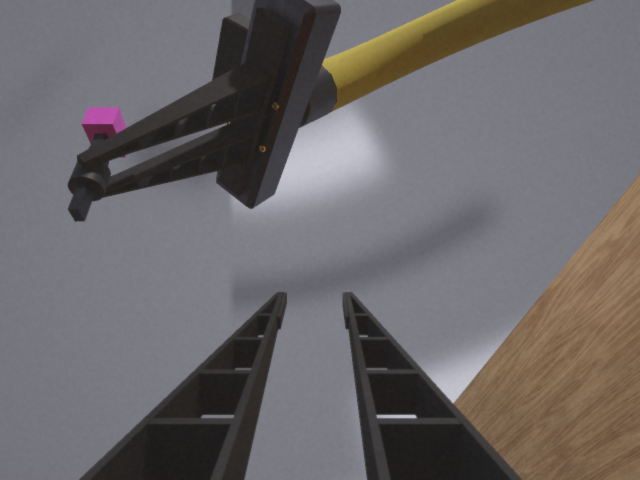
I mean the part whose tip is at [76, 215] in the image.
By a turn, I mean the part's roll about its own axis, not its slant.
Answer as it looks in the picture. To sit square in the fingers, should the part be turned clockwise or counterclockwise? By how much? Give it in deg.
16° clockwise
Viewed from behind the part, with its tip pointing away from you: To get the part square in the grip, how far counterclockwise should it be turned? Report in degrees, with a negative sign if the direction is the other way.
16
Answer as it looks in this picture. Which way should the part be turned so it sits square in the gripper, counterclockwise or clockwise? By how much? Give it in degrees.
16° clockwise
